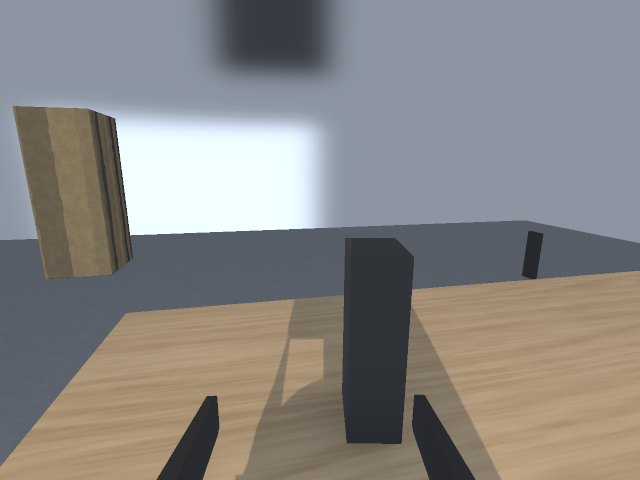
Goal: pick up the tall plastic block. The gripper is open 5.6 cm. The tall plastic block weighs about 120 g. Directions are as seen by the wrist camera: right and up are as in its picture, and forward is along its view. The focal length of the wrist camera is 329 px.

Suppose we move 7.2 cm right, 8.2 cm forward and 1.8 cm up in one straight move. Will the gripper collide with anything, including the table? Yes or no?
Yes

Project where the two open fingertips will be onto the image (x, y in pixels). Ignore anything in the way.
(400, 297) and (504, 296)

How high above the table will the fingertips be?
7.9 cm
